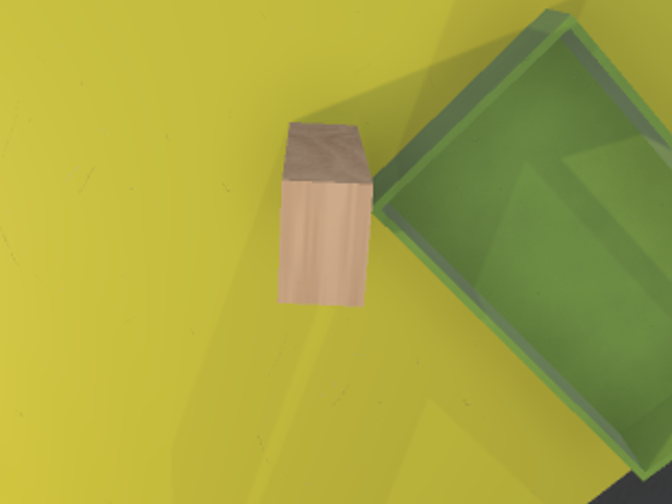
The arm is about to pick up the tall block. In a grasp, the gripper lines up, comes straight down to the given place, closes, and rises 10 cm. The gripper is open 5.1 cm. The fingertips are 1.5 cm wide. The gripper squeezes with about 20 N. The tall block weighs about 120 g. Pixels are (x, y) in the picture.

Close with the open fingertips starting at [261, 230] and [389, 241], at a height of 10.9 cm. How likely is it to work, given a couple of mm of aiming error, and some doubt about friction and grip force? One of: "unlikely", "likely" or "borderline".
likely
